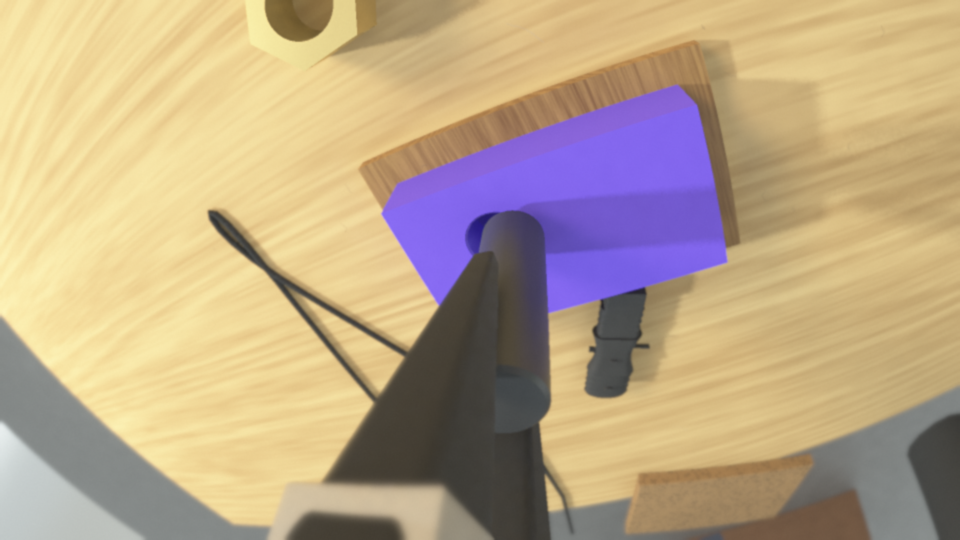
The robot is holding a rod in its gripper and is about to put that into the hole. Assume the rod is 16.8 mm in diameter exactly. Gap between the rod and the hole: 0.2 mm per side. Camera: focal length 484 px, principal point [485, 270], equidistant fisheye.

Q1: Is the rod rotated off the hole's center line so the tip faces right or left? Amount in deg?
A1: 0°

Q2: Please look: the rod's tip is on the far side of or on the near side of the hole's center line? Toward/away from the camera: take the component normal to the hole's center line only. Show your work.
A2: Tip at [513, 237], hole at [497, 240]
Gap along the axis ≈ 3.3 mm
Pushed straight in, it lands at [514, 230]
Its miss has a component of 11.3 px to the near side
Scale that way ≈ 3.03 px/mm
Offset = 11.3 / 3.03 = 3.7 mm
Answer: near side

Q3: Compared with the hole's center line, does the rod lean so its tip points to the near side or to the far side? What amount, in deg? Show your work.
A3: If it were straight, the rod would be seen about 33° from end-on
It's seen about 27° from end-on
Its back end leans 33 - 27 = 6° to the near side, so its tip points to the far side
Answer: 6° to the far side

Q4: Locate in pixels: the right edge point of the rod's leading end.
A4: [541, 240]

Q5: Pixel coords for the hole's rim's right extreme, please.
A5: [528, 243]

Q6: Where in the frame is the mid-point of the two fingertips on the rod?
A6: [504, 300]

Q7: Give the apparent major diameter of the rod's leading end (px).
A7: 56

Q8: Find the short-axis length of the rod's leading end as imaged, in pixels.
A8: 49

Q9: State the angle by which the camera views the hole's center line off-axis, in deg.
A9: 34

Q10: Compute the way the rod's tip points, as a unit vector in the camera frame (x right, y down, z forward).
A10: [0.08, -0.52, 0.85]
